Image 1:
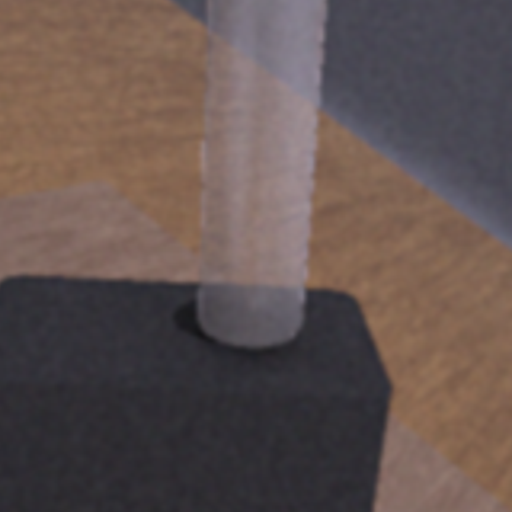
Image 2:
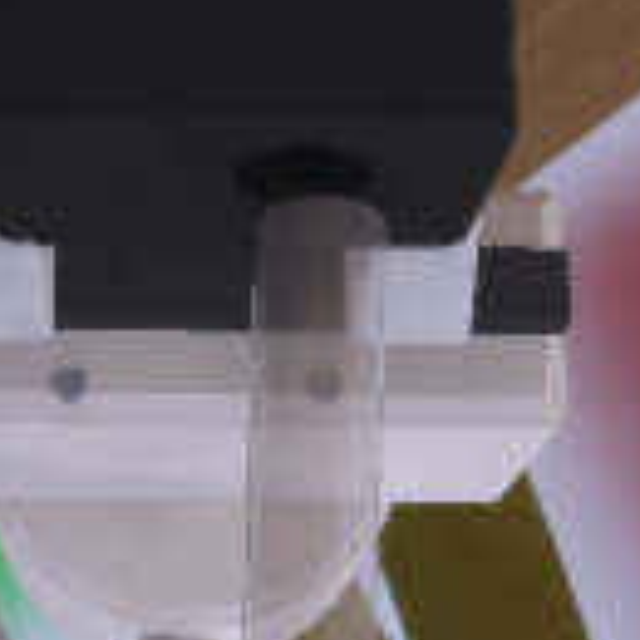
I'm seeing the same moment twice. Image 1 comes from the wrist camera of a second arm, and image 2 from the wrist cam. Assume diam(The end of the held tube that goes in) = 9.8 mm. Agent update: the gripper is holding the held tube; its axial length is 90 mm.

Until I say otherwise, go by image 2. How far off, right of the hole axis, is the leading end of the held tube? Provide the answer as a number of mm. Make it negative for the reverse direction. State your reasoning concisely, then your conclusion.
Tip at (322, 218), hole at (302, 175)
Gap along the axis ≈ 1.5 mm
Pushed straight in, it lands at (322, 199)
Its miss has a component of 19.6 px right
Scale that way ≈ 13.46 px/mm
Offset = 19.6 / 13.46 = 1.5 mm
Answer: 1.5
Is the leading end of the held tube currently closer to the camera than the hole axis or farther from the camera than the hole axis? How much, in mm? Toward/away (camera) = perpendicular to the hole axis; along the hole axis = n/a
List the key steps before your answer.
Image 2: tip at (322, 218), hole at (302, 175)
Image 1: tip at (249, 326), hole at (225, 320)
Let g be the gap along the axis, d the offset away from image 2's camera, and s the offset to the right in image 2
s ≈ 1.5 mm
In image 2 it looks 3.2 mm out along the axis: 0.92 g + 0.39 d = 3.2
In image 1 it looks -0.4 mm out along the axis: 0.91 g - 0.41 d + 0.08 s = -0.4
Solving: g = 1.5 mm, d = 4.6 mm
Answer: Farther, 4.6 mm
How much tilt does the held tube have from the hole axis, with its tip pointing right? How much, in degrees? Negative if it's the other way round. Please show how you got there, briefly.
Tip at (322, 218)
30 mm back along its center line: (309, 610)
If it were straight, that would be at (325, 610)
The difference has a component of 15.4 px left
At about 13.66 px/mm, that's 15.4 / 13.66 = 1.1 mm
Its back end leans asin(1.1 / 30) = 2° that way, so its tip points right
Answer: 2
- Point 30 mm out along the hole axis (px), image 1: (251, 16)
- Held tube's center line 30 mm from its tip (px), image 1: (266, 8)
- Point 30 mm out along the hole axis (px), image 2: (304, 579)
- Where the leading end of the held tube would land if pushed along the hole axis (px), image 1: (247, 340)
